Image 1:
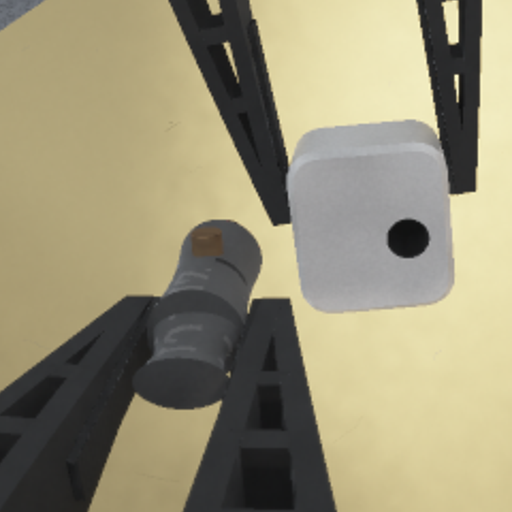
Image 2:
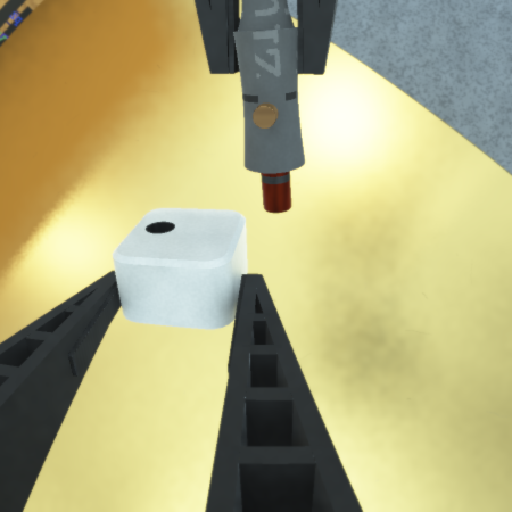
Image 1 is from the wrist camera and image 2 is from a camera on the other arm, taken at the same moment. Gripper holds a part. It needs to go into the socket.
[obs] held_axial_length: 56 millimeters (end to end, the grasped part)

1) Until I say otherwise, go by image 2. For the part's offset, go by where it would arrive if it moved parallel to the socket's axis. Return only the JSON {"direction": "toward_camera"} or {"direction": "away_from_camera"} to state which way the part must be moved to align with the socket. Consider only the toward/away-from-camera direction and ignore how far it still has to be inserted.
{"direction": "away_from_camera"}

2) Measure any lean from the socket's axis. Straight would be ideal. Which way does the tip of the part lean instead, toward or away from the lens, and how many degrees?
Away from the lens, 2°

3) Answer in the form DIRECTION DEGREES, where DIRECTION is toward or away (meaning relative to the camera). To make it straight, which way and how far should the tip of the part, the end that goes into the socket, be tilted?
toward 2

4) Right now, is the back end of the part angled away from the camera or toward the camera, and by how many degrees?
Toward the camera, 2 degrees

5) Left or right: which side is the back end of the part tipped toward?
Left

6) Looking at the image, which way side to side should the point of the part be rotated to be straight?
Left

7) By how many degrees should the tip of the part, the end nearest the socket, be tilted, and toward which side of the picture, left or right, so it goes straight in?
3° to the left

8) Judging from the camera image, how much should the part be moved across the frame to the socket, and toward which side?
30.7 mm toward the left

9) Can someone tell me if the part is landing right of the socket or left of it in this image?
It's landing right of it.
